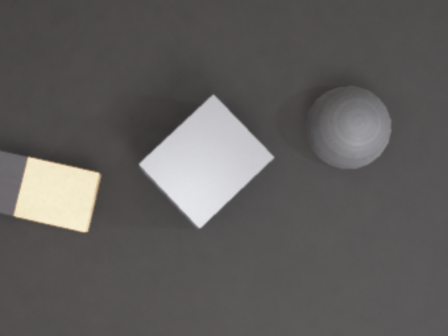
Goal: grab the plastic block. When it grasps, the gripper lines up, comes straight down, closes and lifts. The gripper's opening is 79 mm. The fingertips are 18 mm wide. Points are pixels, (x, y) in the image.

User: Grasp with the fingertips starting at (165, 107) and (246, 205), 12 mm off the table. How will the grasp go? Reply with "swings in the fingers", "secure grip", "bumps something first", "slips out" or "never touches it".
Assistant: secure grip
